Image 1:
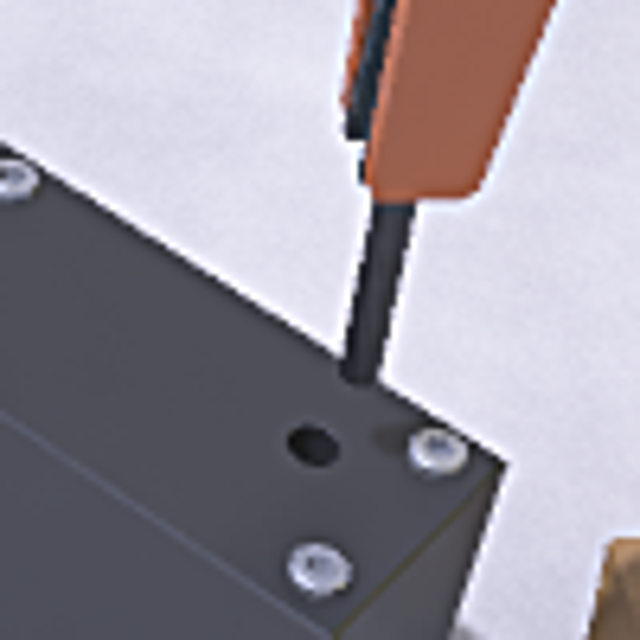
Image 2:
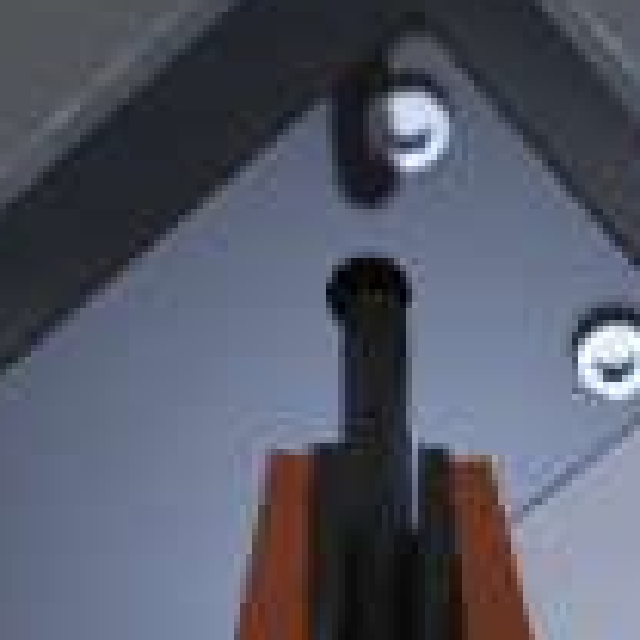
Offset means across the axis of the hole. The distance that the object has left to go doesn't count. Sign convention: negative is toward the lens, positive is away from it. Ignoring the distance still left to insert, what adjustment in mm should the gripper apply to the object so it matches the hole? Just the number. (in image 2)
2.4
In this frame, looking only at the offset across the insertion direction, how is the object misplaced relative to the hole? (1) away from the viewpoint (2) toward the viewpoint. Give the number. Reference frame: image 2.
2
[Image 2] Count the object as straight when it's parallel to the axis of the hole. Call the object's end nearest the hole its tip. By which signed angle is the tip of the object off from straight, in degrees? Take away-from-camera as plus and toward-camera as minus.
-3°
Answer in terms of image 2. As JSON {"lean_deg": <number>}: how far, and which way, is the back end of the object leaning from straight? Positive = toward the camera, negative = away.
{"lean_deg": -3}
